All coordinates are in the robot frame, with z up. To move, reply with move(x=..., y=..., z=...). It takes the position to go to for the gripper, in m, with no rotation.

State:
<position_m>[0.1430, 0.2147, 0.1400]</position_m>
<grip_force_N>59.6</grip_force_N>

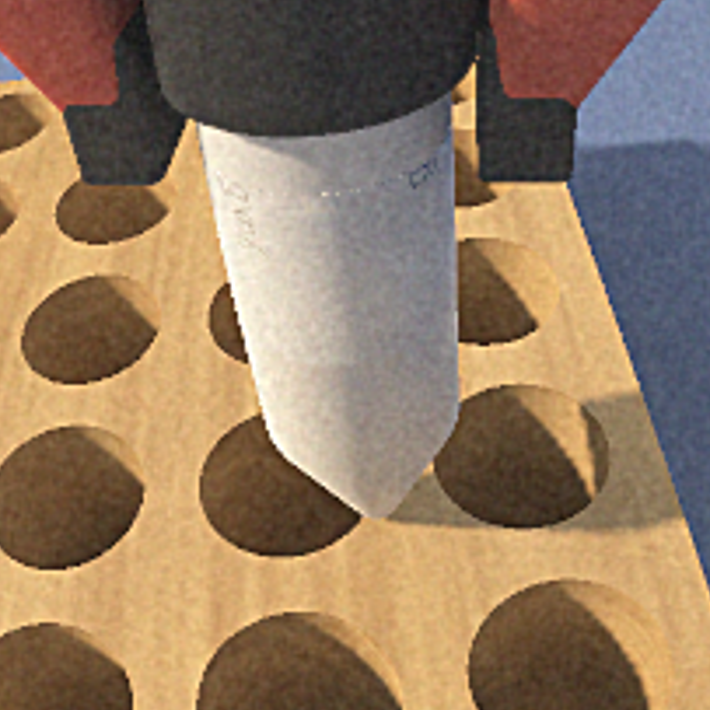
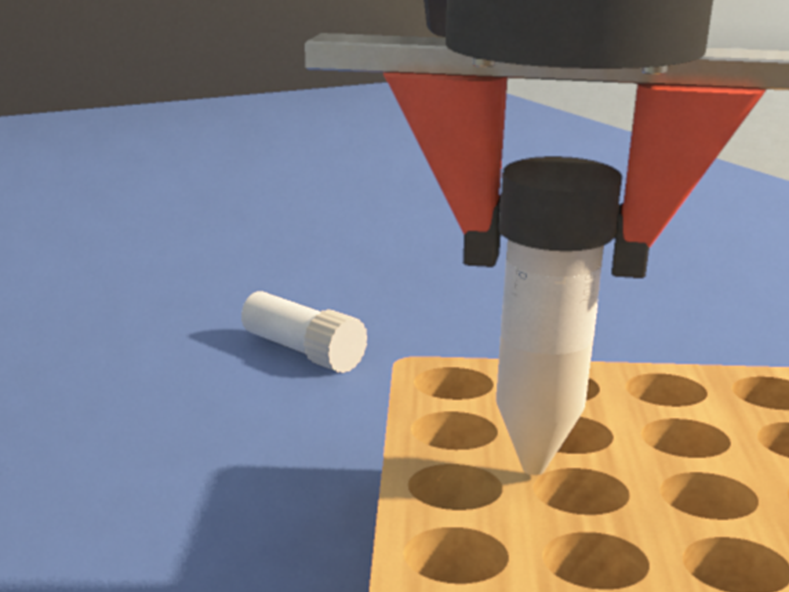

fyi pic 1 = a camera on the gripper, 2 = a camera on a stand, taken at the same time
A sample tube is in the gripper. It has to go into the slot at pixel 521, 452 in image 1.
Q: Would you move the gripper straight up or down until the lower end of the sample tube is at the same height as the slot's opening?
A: move(x=0.1430, y=0.2147, z=0.1378)
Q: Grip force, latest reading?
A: 59.6 N
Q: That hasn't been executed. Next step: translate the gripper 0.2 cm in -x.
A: move(x=0.1410, y=0.2147, z=0.1400)
